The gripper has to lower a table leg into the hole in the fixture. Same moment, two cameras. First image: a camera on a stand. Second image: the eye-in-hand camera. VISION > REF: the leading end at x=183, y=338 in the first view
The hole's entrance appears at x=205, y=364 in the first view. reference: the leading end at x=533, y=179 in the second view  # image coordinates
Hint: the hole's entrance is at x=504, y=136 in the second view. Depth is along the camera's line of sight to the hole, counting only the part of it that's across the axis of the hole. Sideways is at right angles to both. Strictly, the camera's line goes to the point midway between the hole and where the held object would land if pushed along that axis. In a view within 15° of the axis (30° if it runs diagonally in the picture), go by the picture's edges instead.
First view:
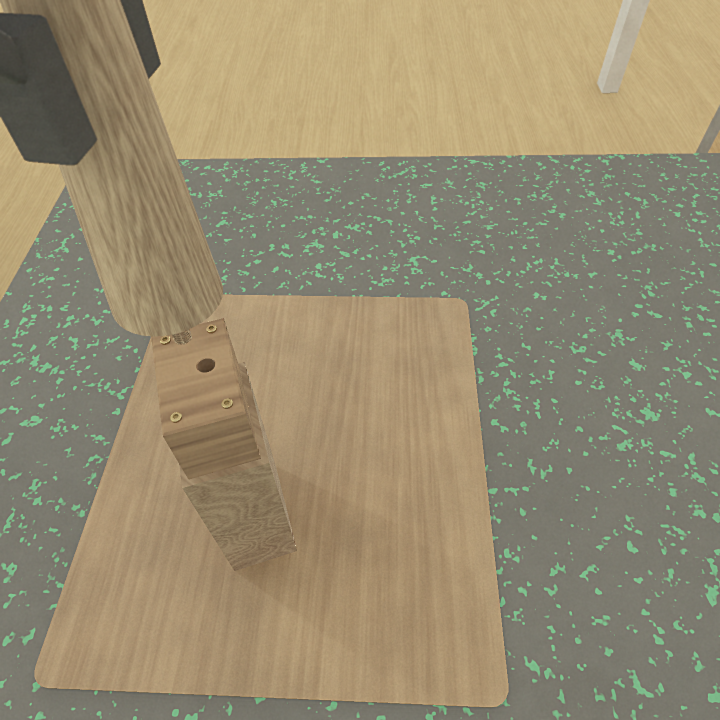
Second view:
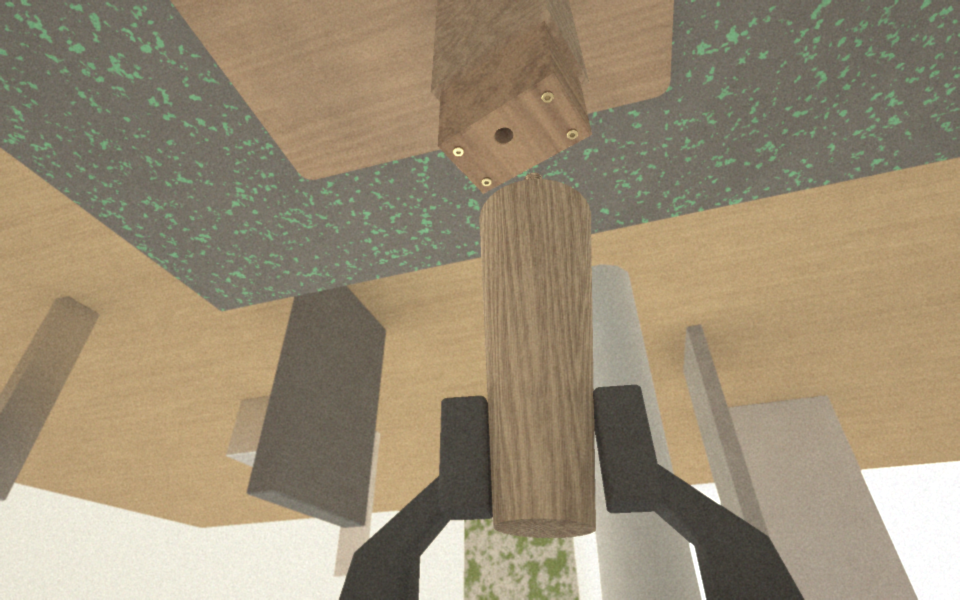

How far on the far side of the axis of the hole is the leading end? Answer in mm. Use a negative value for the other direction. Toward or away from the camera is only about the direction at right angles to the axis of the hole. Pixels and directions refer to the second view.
-1.6

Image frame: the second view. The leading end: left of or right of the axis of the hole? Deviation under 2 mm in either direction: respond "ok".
Right

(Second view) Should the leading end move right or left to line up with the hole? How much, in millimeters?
8.6 mm left

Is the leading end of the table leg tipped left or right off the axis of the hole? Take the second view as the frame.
Right

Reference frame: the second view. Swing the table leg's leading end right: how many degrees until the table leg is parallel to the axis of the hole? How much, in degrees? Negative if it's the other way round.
-3
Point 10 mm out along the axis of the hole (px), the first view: x=199, y=348
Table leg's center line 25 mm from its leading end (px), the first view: x=162, y=281
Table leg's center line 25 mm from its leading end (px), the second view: x=535, y=236
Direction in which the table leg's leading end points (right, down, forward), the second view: [0.04, -0.82, 0.57]
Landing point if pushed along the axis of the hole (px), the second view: x=527, y=129
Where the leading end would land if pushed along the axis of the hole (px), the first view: x=202, y=383
